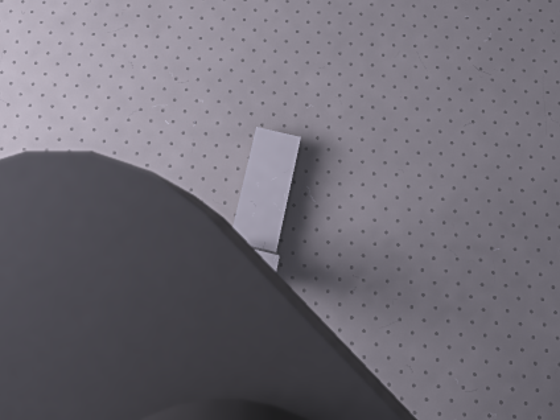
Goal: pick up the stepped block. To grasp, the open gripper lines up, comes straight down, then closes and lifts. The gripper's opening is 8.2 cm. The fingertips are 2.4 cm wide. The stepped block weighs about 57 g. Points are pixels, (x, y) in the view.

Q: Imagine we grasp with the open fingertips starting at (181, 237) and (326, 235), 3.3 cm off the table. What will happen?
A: It's held firmly, and lifts cleanly.
